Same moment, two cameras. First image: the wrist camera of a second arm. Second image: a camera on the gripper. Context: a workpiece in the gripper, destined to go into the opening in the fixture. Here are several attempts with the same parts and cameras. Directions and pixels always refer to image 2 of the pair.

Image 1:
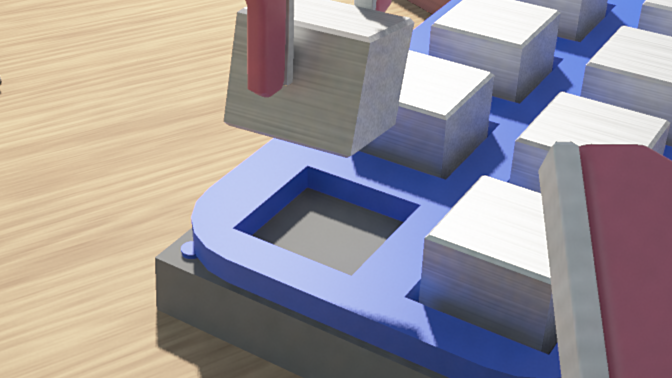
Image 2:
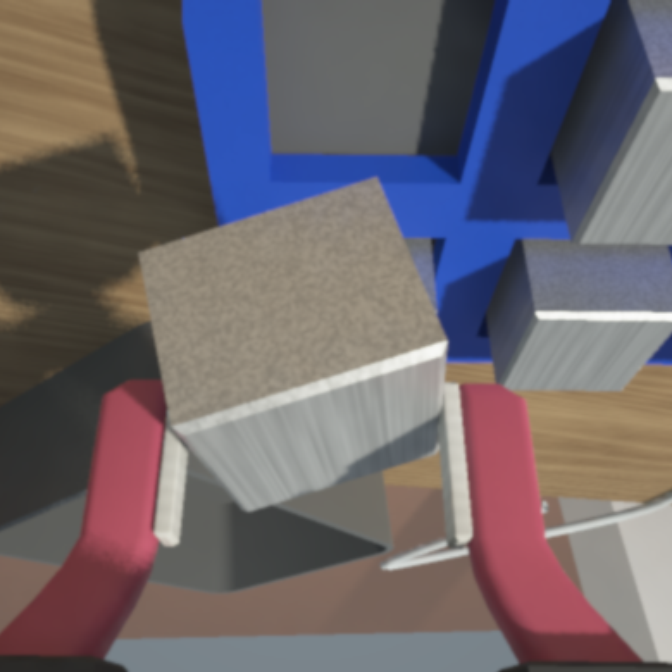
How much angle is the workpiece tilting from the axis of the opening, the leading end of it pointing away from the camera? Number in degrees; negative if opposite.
-1
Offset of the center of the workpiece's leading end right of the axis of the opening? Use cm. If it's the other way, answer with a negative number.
-1.3
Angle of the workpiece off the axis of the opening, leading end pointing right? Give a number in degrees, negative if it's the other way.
-16
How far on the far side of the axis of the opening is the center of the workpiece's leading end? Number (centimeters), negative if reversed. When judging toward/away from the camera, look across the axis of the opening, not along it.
0.3
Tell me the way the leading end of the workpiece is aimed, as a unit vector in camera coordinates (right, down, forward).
[-0.26, -0.87, 0.43]

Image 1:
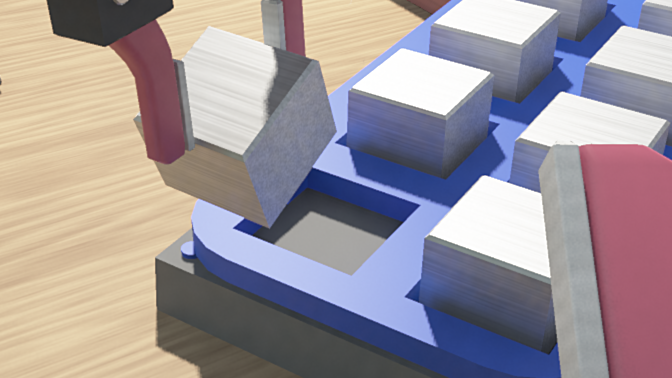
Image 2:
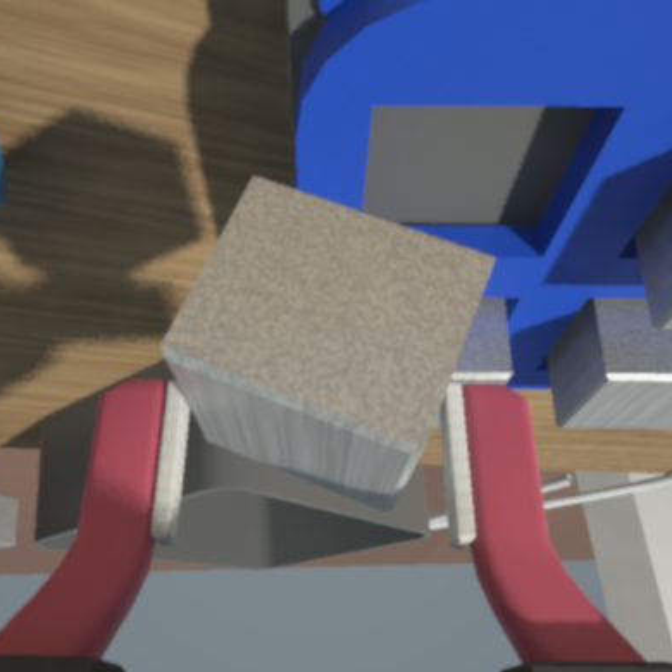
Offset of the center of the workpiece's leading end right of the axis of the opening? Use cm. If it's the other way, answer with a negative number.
-1.5
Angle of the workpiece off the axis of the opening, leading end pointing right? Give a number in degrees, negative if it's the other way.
22
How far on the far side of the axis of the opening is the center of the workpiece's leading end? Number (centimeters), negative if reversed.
-1.2
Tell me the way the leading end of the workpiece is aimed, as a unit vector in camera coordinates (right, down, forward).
[0.38, -0.87, 0.30]

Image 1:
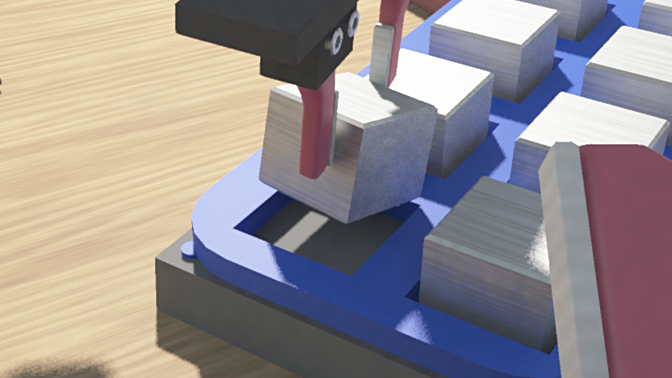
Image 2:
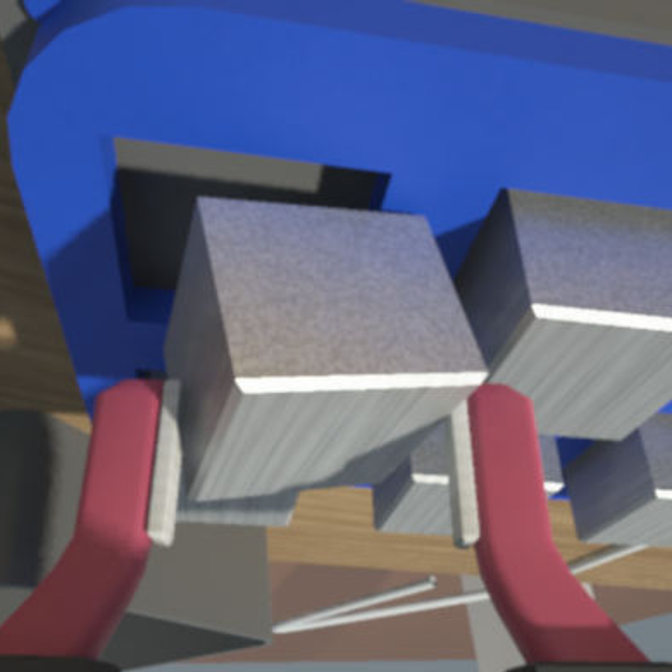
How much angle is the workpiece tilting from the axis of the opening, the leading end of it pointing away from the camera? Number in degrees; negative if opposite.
-2
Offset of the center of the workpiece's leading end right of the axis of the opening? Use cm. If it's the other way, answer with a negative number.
0.5
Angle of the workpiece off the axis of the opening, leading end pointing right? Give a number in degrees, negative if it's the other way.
-13
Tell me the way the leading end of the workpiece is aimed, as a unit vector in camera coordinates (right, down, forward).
[-0.23, -0.88, 0.42]

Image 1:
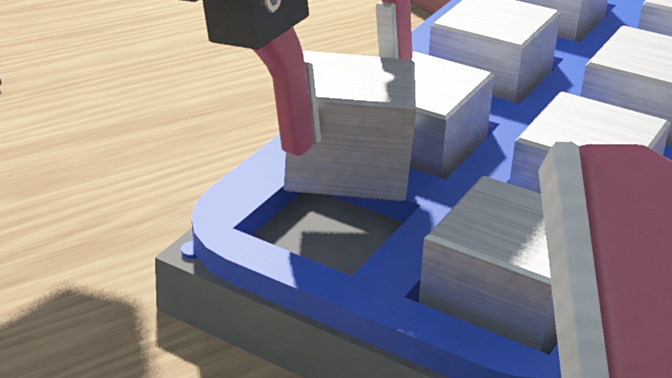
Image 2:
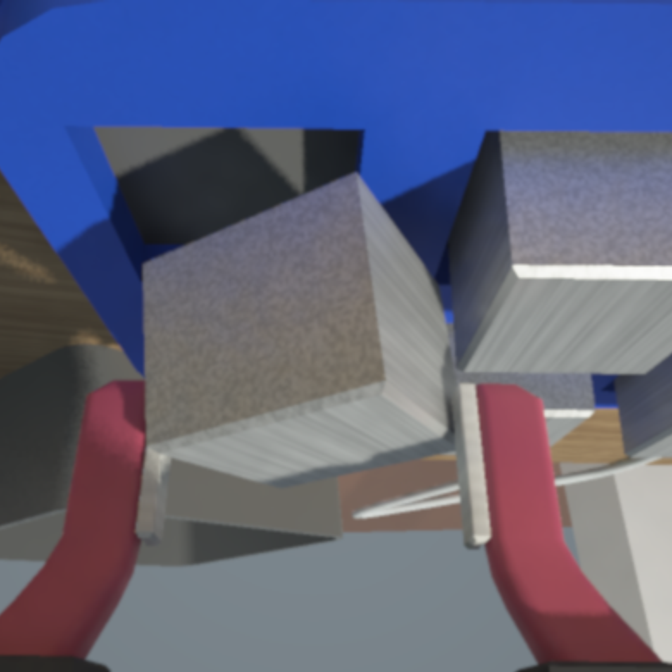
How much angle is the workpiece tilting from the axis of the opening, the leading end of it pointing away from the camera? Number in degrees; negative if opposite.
1
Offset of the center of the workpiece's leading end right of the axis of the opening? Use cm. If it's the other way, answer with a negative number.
0.9
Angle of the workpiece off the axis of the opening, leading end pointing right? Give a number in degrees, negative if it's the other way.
-6
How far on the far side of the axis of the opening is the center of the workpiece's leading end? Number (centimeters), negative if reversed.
-0.1
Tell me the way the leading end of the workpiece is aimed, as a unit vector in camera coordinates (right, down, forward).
[-0.10, -0.95, 0.30]
